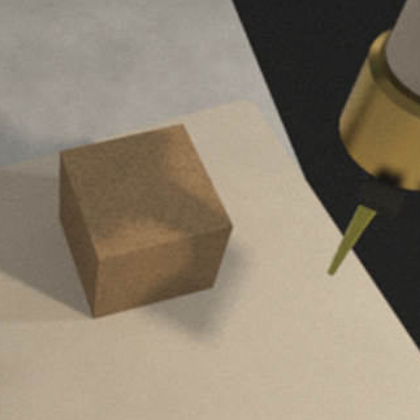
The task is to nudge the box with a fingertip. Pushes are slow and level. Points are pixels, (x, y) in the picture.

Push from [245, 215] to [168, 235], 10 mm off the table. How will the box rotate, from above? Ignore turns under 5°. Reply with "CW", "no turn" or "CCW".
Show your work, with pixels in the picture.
In the picture, it goes mostly left.
The center of mass is at [138, 221]. Projected to the push's height, it's at [134, 244].
The push's line passes through the center of mass.
Pushing left, through the center of mass, slides it with almost no turn.
Answer: no turn
